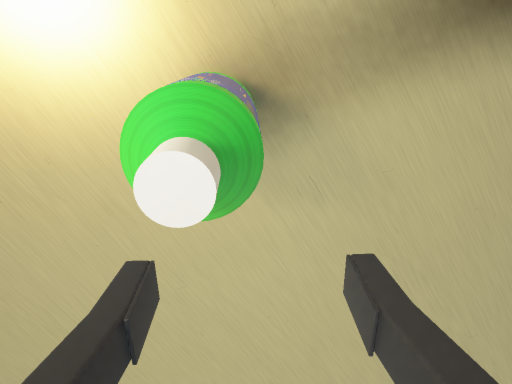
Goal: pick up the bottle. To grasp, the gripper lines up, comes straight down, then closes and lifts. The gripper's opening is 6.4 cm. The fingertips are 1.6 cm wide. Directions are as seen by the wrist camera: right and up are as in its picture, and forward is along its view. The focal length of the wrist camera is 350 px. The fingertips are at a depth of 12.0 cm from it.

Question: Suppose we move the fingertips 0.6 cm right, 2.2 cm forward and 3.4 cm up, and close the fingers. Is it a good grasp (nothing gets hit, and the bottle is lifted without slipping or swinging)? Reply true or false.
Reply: false

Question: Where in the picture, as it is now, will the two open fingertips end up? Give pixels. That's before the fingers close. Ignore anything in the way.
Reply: (187, 180) and (344, 176)

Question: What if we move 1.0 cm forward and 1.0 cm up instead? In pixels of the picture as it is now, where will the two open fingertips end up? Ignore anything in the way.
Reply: (164, 245) and (337, 240)

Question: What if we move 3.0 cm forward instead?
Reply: (176, 262) and (327, 257)
